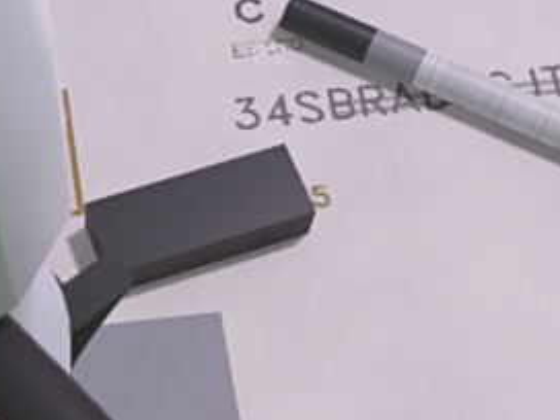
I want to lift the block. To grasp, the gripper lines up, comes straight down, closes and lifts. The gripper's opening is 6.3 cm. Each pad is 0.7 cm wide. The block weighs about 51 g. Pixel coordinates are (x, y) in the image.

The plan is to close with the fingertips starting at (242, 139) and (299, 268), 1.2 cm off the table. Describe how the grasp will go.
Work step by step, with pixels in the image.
Way in: clear.
The fingers overlap it by 0.7 cm from their tips.
Width at the pads: 3.3 cm
Once gripped, the pads press on it head-on.
Weight: about 51 g
Center of mass: (198, 218), 3.0 cm horizontally from the middle of where it's gripped
The pads can hold that.
Answer: It's held firmly, and lifts cleanly.
